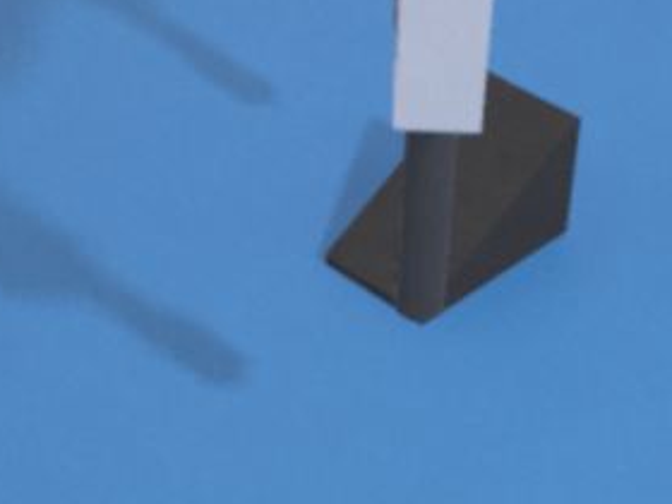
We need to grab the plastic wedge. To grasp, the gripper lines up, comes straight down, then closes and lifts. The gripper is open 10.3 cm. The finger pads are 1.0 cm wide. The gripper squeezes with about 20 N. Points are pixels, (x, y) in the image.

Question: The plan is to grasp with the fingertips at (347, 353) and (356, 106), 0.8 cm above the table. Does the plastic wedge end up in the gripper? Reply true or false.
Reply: false
